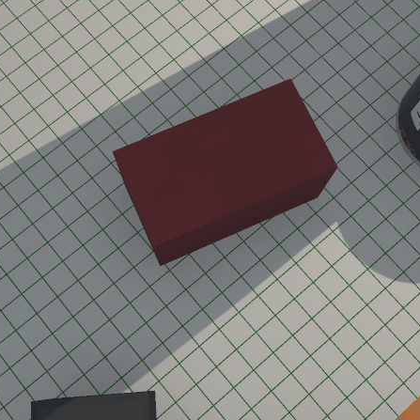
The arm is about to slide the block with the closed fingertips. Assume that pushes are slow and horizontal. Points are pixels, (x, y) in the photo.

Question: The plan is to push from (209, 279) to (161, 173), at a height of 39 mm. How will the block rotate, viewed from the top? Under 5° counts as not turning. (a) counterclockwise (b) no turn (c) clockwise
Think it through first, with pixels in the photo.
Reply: In the photo, it goes mostly up.
The center of mass is at (222, 176). Projected to the push's height, it's at (223, 167).
The push's line passes left of the center of mass.
Pushing up, left of the center of mass, turns it clockwise.
Answer: c
